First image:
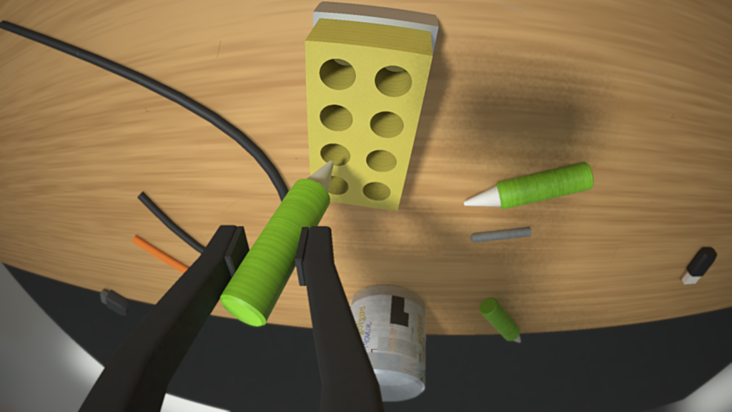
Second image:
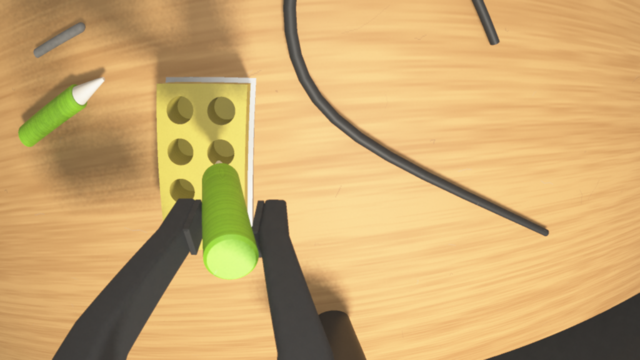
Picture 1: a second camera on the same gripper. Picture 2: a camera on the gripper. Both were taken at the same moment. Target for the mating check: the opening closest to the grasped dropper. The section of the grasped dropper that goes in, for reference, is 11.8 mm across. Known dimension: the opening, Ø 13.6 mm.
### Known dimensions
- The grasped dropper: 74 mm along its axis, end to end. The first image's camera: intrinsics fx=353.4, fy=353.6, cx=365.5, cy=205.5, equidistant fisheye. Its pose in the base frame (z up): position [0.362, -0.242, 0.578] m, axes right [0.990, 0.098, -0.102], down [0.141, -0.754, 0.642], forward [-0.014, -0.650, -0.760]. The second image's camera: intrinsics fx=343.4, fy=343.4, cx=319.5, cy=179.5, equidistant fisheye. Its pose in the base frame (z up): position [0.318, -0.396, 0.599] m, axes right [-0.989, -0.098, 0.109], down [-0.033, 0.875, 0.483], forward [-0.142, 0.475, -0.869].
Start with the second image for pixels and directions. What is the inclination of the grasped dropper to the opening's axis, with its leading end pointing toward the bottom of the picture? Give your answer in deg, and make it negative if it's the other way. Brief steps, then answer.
Leading end at (218, 162)
50 mm back along its center line: (225, 216)
If it were straight, that would be at (195, 203)
The difference has a component of 15.8 px toward the bottom of the picture
At about 2.82 px/mm, that's 15.8 / 2.82 = 5.6 mm
Its rear end leans asin(5.6 / 50) = 6° that way, so its leading end points toward the top of the picture
=> -6
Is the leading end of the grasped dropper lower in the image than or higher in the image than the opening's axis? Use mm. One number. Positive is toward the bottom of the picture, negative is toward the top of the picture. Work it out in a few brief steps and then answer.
Leading end at (218, 162), opening at (220, 153)
Gap along the axis ≈ 8.0 mm
Pushed straight in, it lands at (221, 158)
Its miss has a component of 5.5 px toward the bottom of the picture
Scale that way ≈ 2.01 px/mm
Offset = 5.5 / 2.01 = 2.7 mm
=> 2.7
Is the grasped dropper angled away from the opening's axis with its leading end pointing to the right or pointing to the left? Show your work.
Leading end at (218, 162)
50 mm back along its center line: (225, 216)
If it were straight, that would be at (195, 203)
The difference has a component of 27.0 px to the right
At about 2.93 px/mm, that's 27.0 / 2.93 = 9.2 mm
Its rear end leans asin(9.2 / 50) = 11° that way, so its leading end points to the left
=> left
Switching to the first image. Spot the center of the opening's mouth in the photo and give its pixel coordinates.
(335, 154)
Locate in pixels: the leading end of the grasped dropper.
(331, 163)
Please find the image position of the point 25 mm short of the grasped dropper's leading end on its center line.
(306, 202)
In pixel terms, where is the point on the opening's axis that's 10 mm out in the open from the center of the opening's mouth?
(331, 171)
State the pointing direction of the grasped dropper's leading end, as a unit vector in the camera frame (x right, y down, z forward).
[0.30, -0.67, 0.68]
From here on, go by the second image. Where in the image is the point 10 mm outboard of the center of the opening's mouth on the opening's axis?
(217, 158)
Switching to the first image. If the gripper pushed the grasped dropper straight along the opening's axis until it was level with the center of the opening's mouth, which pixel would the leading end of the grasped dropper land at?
(334, 150)
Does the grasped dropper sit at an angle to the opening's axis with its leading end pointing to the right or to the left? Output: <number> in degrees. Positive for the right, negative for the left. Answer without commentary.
12
